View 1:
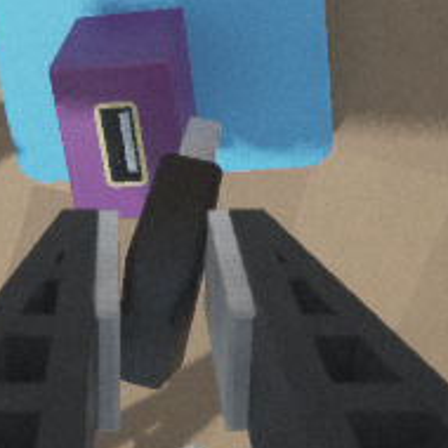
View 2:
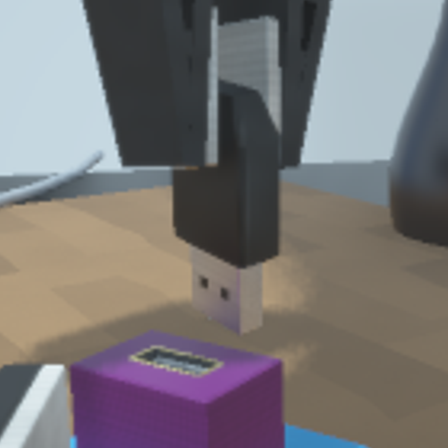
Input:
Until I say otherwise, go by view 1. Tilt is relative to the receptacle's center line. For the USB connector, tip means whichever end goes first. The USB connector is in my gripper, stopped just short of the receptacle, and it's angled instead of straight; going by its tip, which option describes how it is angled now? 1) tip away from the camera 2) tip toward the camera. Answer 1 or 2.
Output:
2

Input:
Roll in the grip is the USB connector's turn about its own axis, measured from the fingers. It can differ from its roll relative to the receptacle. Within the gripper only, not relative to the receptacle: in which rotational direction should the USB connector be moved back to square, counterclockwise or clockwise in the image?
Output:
Counterclockwise

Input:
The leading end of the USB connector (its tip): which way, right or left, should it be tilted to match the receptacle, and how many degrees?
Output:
Left, 5°

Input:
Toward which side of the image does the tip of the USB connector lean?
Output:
Right

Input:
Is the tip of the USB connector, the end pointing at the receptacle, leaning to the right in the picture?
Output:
Yes

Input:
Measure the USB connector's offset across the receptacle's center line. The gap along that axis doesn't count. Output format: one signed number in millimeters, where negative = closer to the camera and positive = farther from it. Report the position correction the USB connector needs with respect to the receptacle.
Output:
3.2

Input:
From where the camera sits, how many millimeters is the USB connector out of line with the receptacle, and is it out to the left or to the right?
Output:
11.2 mm, to the right

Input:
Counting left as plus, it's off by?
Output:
-11.2 mm

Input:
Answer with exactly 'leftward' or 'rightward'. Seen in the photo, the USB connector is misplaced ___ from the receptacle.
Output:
rightward

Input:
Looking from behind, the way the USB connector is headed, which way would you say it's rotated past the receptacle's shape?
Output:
Clockwise.

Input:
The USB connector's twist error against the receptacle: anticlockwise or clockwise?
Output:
The twist error is clockwise.
